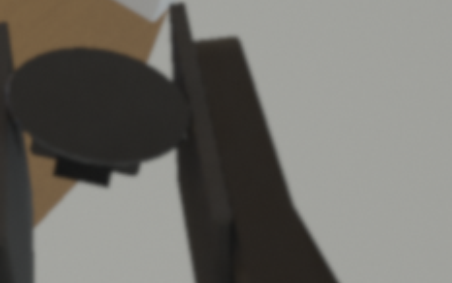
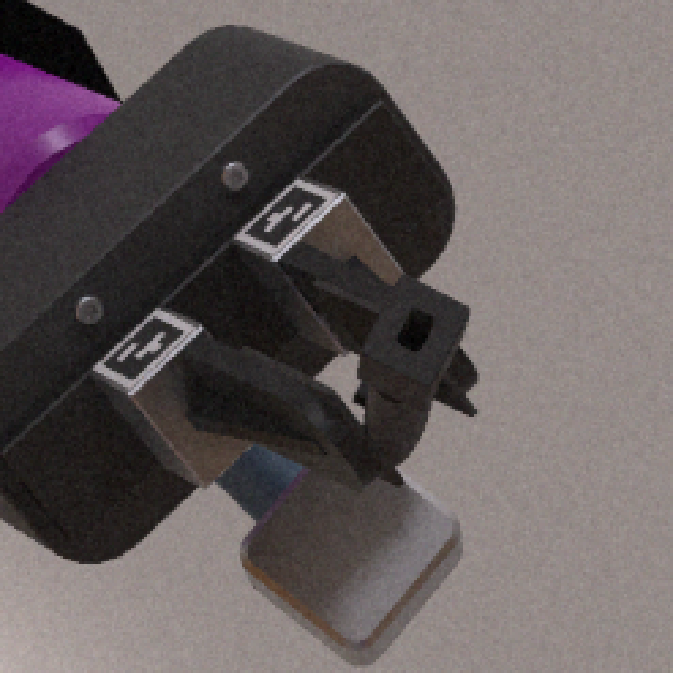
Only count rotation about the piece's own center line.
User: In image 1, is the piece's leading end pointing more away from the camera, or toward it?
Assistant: Away
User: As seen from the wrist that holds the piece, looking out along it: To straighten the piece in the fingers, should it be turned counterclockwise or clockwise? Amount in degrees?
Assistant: Counterclockwise, 18°
